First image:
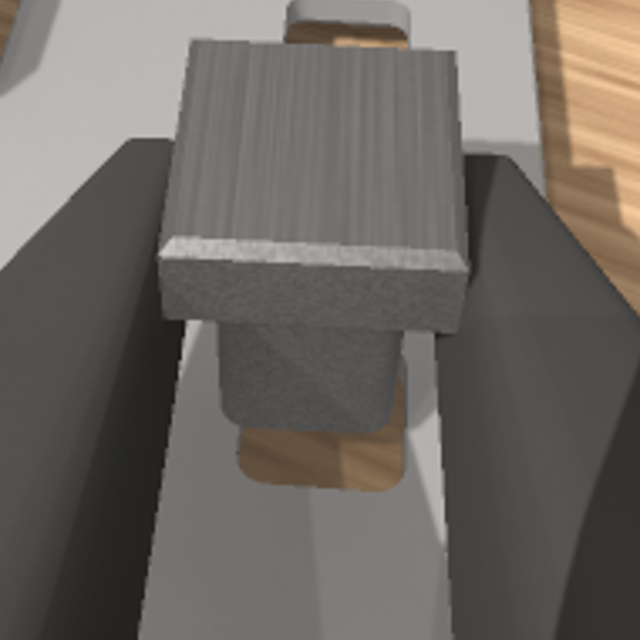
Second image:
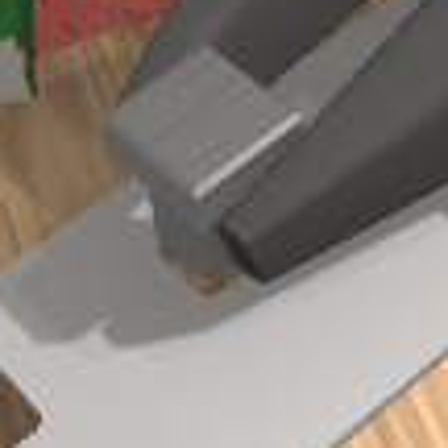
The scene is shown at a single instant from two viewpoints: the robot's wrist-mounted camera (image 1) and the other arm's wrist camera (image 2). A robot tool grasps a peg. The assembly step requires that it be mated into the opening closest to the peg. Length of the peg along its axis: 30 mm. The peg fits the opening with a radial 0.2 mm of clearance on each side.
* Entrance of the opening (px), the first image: (324,409)
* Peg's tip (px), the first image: (308,353)
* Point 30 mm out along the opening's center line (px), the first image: (337,218)
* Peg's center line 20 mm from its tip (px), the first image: (315,221)
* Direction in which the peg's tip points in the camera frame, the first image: [-0.02, 0.70, 0.71]
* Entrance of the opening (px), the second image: (212,249)
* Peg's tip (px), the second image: (211,232)
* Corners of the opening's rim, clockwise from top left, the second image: (150,247), (217,199), (274,251), (207,302)
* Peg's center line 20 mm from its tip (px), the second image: (204,158)
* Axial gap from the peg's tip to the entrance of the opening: 7.9 mm
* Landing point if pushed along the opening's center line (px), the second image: (213,258)
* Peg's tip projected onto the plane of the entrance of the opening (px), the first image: (306,397)
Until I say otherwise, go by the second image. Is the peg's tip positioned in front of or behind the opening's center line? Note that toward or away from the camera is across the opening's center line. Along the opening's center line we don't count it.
In front
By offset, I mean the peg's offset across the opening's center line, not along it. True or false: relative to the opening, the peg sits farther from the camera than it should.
False
